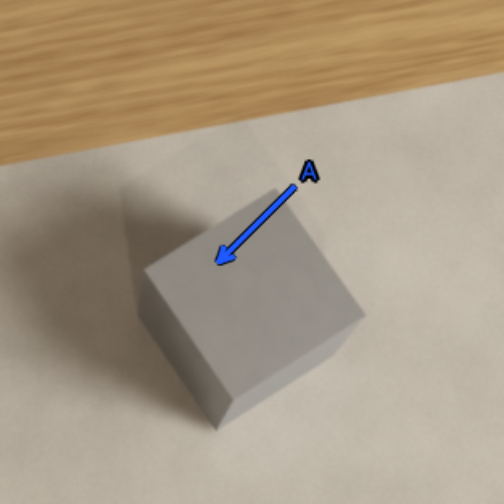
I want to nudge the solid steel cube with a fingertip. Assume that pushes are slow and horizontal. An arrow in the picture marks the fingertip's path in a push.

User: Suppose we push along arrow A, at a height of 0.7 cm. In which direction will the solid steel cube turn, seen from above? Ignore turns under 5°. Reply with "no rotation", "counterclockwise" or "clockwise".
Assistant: counterclockwise
